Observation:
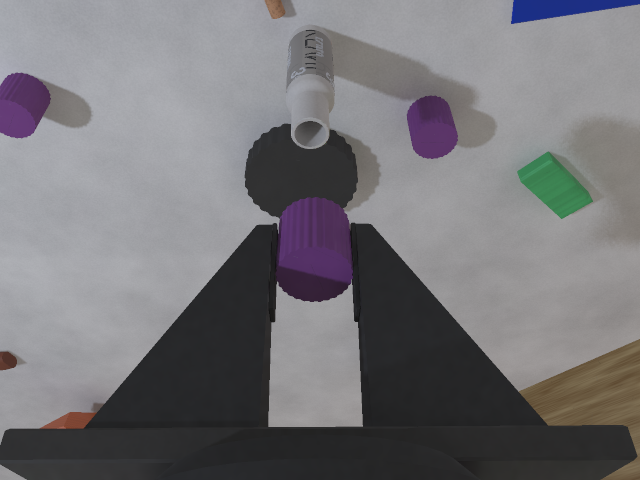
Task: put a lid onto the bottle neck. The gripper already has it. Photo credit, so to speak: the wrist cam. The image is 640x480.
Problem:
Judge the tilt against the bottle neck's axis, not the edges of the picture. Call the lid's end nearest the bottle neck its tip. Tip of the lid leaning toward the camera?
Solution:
No
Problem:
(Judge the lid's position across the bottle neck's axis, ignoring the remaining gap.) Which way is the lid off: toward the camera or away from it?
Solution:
Toward the camera, 2.6 mm.
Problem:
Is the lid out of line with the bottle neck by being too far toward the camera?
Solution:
Yes
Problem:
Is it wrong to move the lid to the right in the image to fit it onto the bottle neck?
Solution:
Yes
